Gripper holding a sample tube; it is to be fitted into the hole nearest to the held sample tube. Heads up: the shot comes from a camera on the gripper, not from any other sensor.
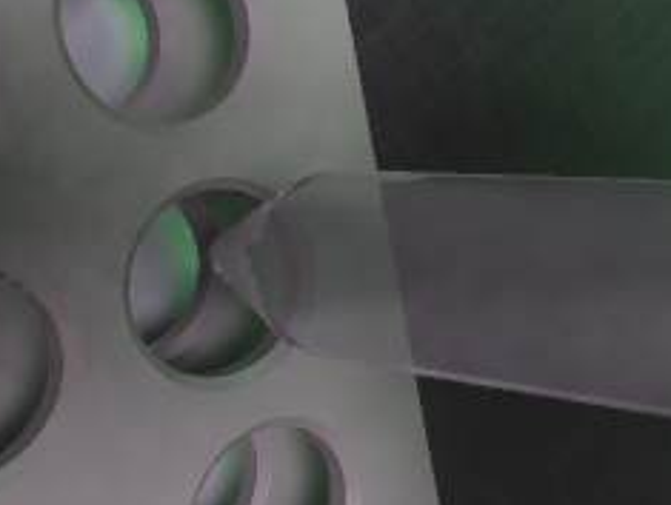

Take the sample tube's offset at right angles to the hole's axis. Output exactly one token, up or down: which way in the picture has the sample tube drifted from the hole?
up
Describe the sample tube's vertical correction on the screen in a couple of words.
Move it down
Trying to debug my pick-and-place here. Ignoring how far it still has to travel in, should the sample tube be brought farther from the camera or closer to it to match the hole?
Farther
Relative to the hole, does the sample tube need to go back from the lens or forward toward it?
Back from the lens, 6 mm.
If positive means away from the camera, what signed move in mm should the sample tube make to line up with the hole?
+6 mm
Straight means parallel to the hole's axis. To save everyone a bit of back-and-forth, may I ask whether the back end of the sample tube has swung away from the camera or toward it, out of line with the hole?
Away
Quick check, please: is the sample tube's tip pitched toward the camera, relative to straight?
Yes
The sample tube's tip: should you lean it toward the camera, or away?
away
